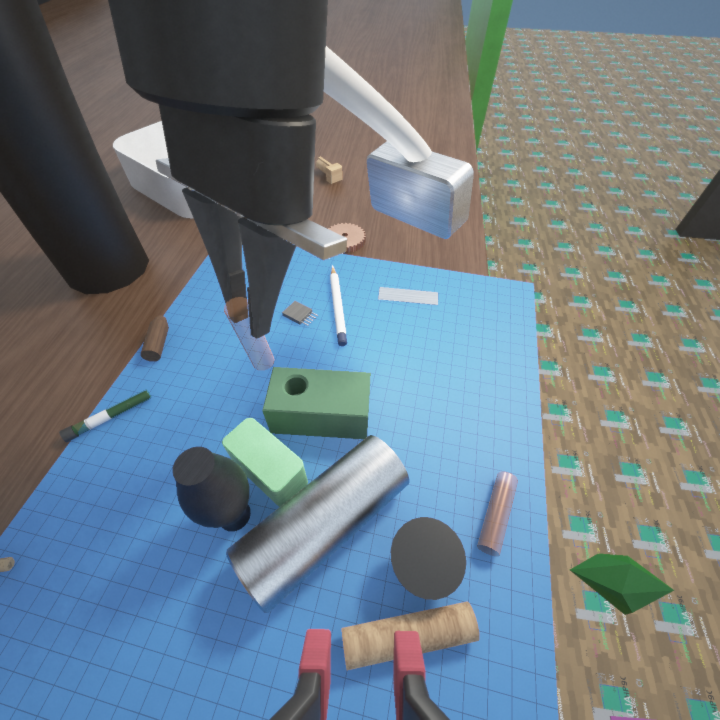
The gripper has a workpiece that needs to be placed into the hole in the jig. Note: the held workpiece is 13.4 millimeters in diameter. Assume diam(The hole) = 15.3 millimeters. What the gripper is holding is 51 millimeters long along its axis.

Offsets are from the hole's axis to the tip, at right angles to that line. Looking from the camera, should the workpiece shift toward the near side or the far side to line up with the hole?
Far side
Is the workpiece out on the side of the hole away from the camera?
No
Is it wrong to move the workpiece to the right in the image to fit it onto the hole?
No
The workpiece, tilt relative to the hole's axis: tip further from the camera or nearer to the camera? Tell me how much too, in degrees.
further, 2°
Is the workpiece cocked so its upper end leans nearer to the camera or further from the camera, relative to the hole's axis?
nearer
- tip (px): (263, 362)
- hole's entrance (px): (295, 385)
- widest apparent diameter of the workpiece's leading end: 20 px
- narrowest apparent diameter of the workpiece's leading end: 16 px
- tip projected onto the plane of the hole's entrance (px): (273, 394)
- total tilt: 6°
